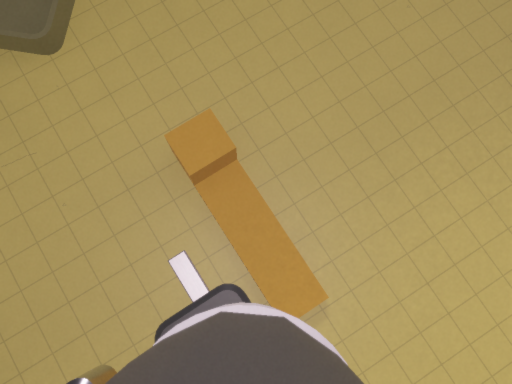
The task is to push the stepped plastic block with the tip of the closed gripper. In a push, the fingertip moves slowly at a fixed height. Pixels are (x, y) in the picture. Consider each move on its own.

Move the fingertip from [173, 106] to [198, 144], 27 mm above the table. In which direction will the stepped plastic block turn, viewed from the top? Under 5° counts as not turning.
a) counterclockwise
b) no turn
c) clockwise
b

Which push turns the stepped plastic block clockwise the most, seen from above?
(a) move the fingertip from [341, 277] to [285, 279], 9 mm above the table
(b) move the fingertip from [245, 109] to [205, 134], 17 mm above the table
(a)

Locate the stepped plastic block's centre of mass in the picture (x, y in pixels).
[231, 195]

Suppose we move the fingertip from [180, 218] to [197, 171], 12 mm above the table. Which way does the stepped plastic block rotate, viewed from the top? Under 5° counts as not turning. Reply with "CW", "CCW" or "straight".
CW

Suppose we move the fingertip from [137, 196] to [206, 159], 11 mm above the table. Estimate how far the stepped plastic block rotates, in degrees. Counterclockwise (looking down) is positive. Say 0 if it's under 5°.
-15

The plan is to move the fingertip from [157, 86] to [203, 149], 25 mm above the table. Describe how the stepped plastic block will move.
It slides along with almost no turn.

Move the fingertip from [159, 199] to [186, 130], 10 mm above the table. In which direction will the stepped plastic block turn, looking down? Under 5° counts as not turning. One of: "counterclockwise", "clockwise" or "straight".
clockwise

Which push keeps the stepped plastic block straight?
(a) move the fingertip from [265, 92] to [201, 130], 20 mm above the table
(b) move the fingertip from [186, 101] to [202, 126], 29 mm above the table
(b)
